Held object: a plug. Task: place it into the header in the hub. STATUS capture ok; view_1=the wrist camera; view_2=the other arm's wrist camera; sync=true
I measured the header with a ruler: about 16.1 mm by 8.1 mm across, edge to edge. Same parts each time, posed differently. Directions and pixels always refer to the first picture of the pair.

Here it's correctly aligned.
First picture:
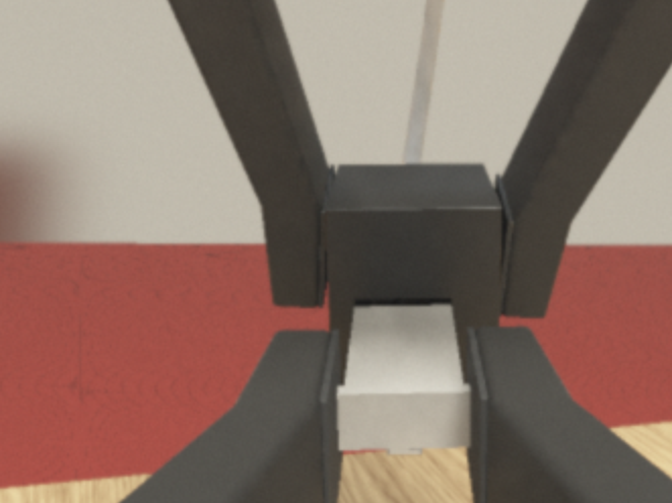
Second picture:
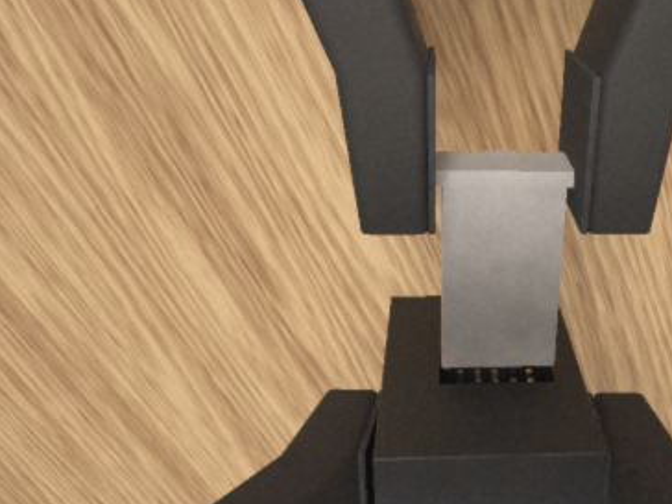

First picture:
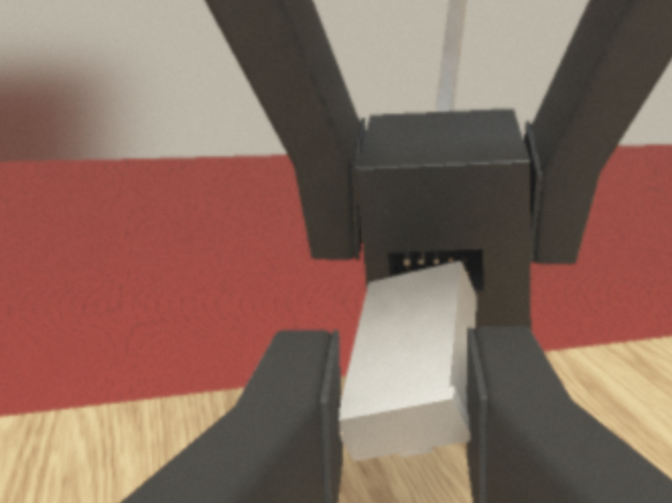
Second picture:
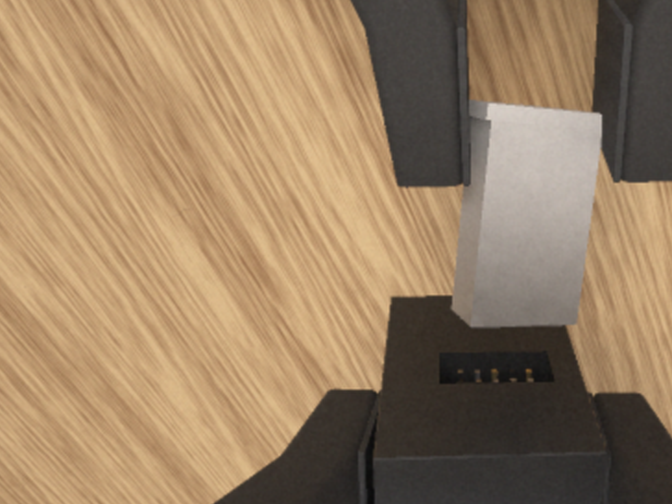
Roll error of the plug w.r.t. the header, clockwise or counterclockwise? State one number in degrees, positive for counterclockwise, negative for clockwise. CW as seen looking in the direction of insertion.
17
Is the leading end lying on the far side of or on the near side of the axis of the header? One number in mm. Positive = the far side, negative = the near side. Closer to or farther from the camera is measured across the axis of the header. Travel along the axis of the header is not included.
-1.7
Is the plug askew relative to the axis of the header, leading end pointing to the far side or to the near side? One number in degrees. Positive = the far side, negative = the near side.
-12
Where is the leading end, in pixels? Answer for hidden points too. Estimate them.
(422, 288)
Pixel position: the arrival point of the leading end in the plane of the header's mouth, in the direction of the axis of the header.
(423, 262)

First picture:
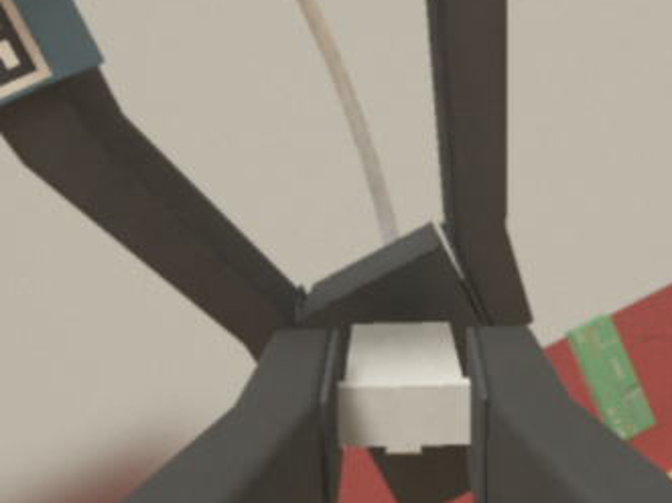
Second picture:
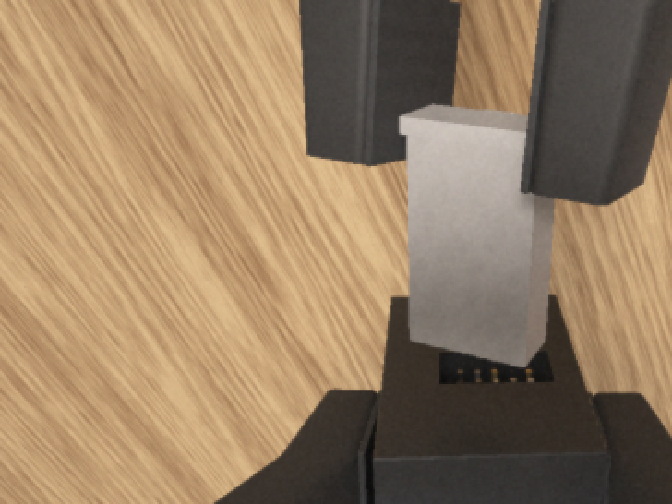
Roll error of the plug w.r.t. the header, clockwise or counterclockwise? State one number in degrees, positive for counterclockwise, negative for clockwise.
-27
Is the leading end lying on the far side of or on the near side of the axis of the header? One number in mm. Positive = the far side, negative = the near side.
-9.8
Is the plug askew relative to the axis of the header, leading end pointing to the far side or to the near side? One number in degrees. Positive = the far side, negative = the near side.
-2
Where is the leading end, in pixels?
(401, 345)
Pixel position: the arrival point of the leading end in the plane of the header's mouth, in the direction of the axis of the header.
(400, 329)

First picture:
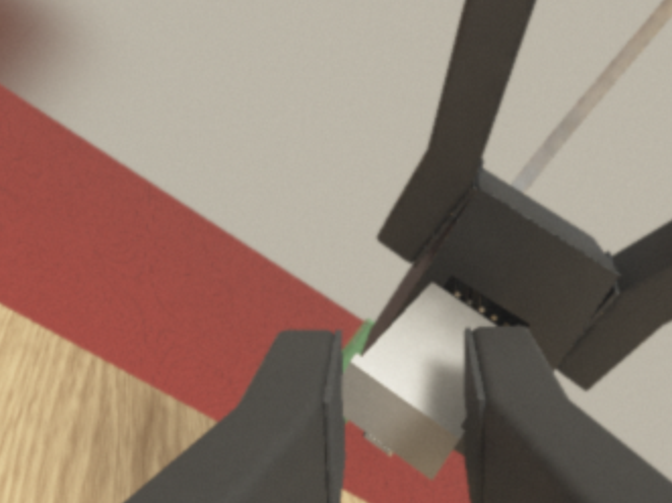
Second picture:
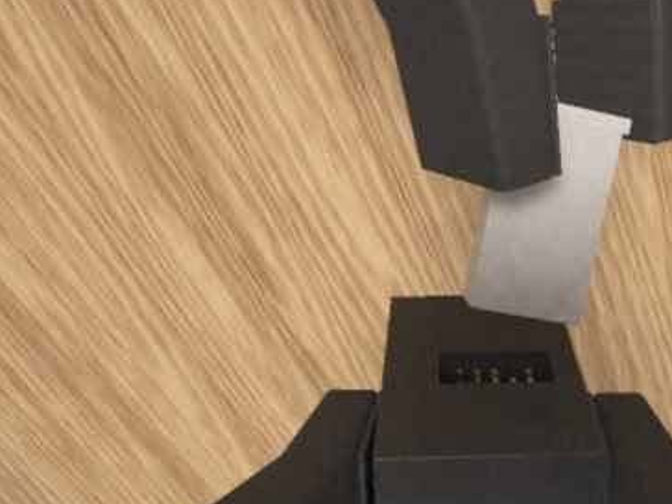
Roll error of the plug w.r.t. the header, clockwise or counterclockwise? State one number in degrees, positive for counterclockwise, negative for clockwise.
3
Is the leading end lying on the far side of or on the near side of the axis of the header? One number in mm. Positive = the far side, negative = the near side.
-1.7
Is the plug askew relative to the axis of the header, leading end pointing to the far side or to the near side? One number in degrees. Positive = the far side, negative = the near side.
-8
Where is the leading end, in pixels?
(462, 326)
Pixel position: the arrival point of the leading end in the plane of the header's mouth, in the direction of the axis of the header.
(462, 309)

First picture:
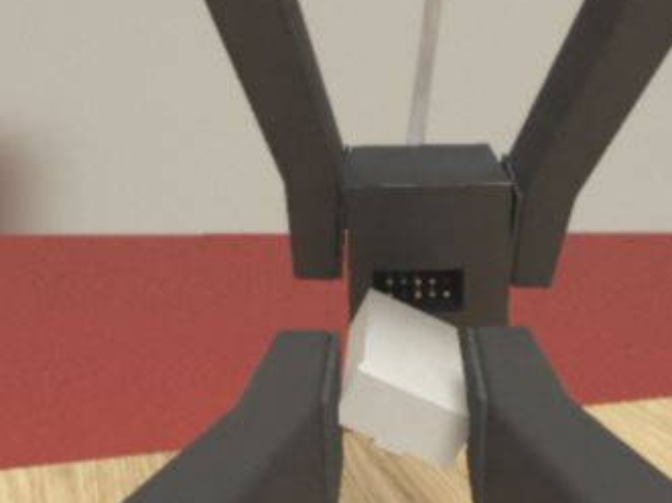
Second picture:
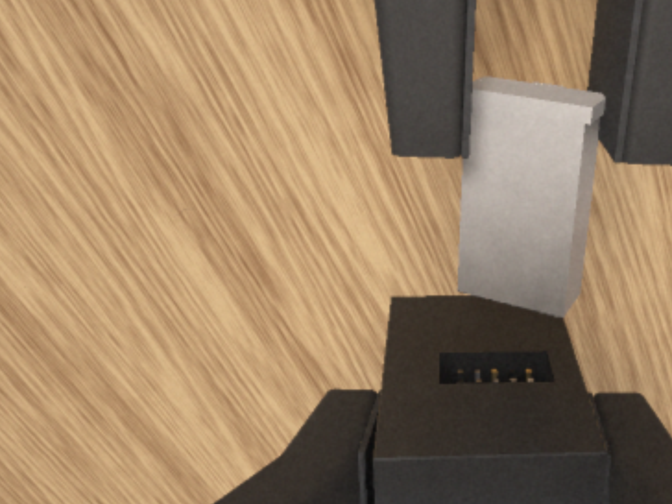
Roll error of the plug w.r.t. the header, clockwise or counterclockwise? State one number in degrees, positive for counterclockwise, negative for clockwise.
-27
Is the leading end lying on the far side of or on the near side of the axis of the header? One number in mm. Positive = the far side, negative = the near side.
1.2
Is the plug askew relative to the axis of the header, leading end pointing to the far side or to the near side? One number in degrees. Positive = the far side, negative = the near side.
1
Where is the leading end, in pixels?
(403, 326)
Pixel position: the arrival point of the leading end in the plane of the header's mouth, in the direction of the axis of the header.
(401, 299)
